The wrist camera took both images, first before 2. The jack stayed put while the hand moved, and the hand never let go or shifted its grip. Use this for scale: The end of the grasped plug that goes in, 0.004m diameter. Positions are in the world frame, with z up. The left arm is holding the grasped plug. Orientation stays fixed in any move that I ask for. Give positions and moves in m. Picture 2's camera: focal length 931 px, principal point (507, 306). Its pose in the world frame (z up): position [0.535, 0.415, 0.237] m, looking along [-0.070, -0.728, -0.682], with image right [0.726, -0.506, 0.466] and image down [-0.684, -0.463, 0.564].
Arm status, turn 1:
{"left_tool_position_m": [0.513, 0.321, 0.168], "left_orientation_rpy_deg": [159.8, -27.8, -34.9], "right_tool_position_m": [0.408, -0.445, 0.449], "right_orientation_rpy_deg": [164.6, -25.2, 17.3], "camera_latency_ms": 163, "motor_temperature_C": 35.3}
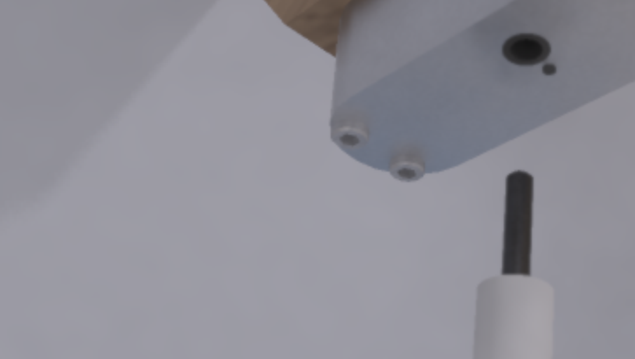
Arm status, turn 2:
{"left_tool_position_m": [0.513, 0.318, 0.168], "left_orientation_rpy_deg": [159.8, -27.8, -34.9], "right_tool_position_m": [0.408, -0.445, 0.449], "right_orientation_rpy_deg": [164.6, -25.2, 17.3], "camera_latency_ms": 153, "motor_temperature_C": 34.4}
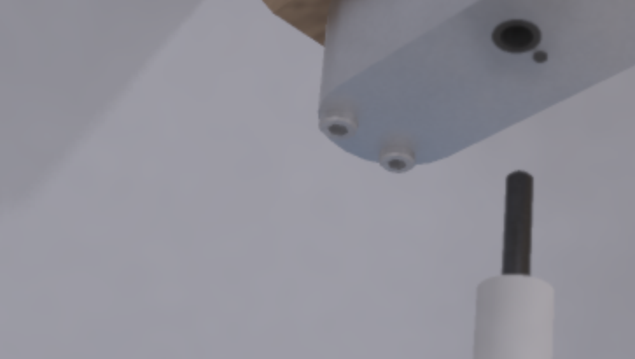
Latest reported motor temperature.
34.4 C

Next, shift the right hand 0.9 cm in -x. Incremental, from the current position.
[-0.009, 0.000, 0.000]

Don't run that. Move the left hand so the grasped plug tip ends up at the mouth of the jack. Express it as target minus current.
[0.012, 0.016, -0.002]
